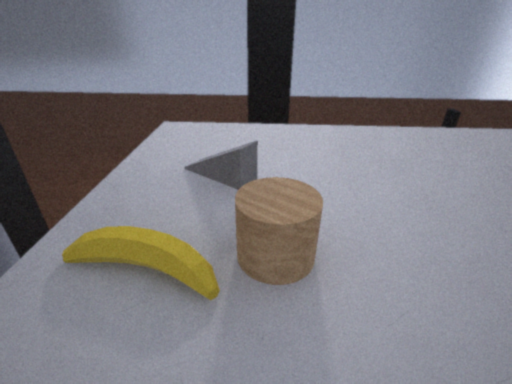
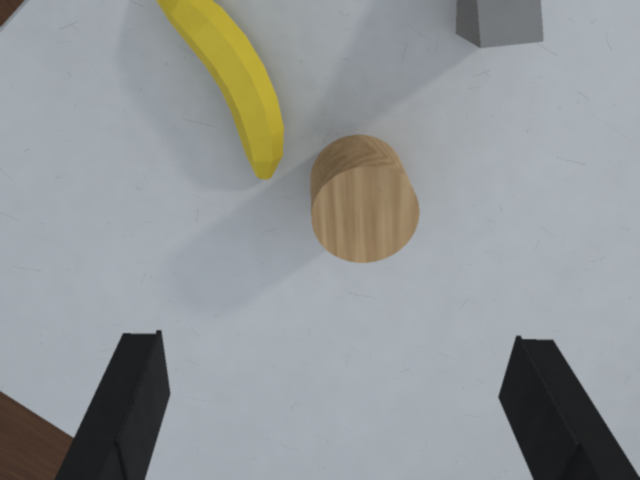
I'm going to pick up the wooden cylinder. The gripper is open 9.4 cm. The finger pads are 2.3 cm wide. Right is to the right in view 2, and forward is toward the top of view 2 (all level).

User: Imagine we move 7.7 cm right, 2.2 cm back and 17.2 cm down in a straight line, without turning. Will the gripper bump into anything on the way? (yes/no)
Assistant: yes
